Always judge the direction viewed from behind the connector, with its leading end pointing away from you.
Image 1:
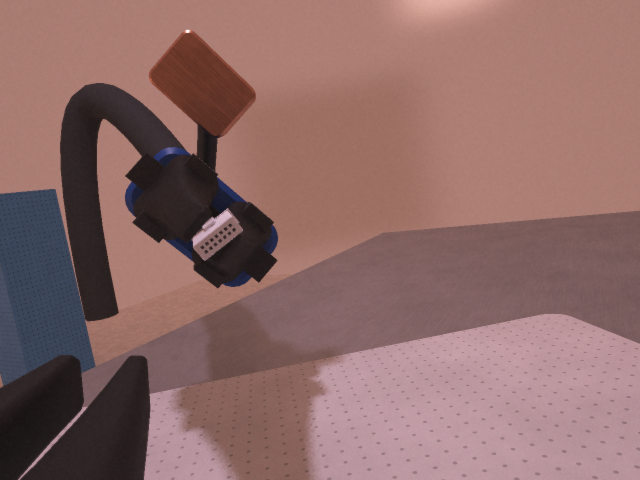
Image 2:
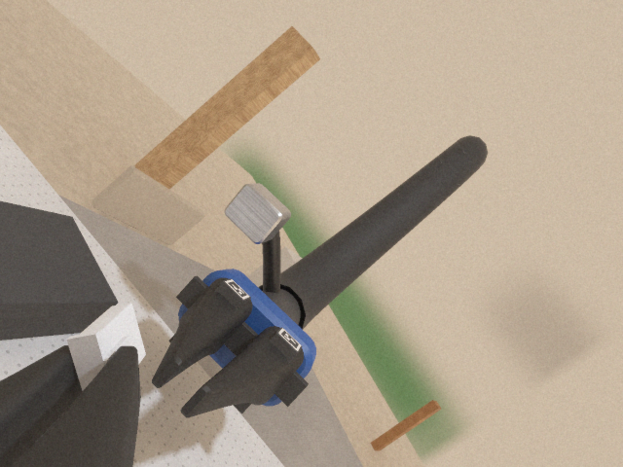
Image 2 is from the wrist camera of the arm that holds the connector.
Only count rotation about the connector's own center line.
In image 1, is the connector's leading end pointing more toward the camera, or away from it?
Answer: toward

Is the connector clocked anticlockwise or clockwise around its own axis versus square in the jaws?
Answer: anticlockwise
